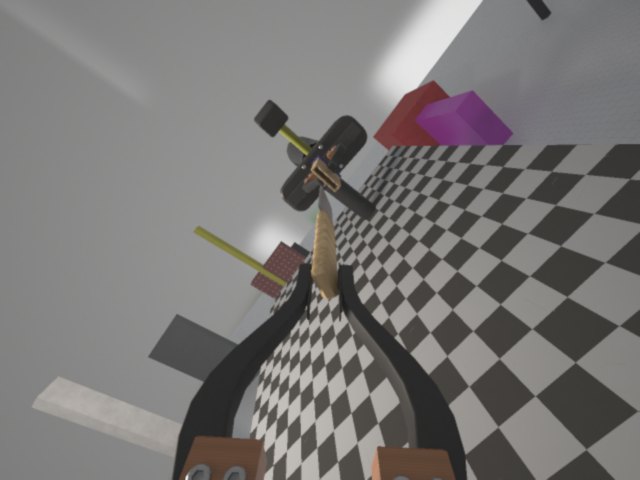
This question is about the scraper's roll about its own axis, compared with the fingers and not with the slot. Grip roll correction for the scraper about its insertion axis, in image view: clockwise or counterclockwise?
clockwise

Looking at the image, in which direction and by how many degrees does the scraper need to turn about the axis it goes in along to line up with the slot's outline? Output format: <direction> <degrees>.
counterclockwise 25

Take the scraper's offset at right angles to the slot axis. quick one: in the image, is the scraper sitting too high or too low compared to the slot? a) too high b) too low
b

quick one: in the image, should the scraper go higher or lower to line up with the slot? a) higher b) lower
a

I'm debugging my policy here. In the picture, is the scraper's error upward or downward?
Downward
